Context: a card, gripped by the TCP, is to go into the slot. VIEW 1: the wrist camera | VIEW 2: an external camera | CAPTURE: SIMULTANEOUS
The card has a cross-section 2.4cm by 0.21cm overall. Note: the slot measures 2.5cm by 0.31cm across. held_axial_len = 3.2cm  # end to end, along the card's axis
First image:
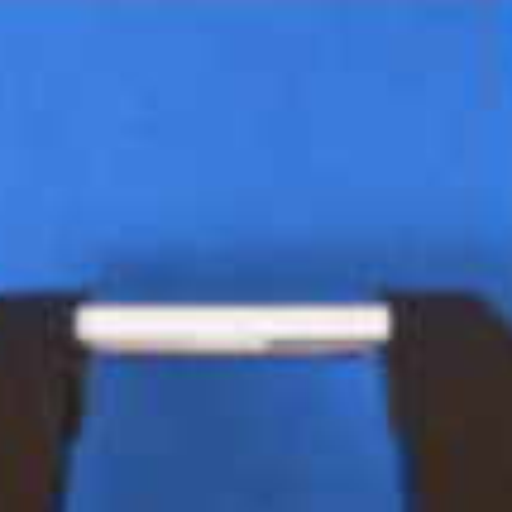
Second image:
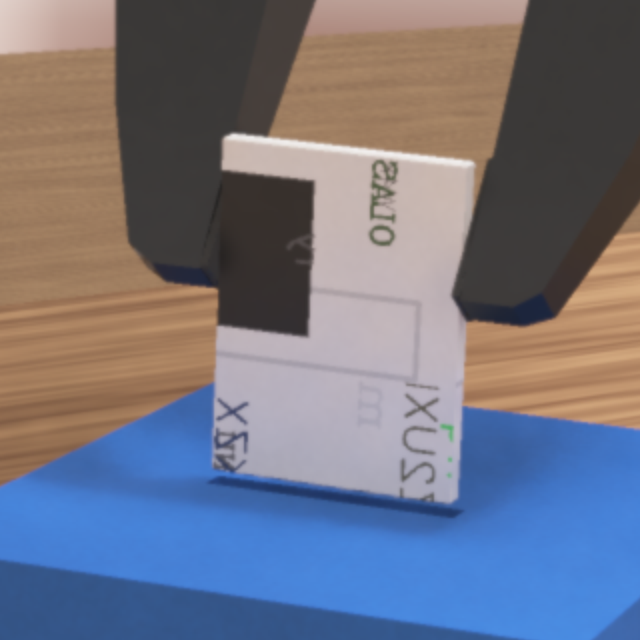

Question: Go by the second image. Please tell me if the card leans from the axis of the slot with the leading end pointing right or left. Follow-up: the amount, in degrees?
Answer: 0°
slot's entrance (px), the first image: [234, 341]
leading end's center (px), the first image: [235, 341]
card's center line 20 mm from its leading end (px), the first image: [234, 330]
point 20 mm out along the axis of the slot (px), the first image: [234, 331]
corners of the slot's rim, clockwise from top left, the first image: [101, 324], [367, 324], [367, 358], [100, 358]
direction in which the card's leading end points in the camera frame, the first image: [0.00, 0.10, 0.99]
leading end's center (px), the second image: [333, 485]
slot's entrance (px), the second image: [334, 496]
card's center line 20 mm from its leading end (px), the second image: [342, 276]
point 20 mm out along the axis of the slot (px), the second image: [342, 288]
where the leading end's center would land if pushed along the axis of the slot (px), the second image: [333, 496]
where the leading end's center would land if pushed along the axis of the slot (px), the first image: [235, 342]
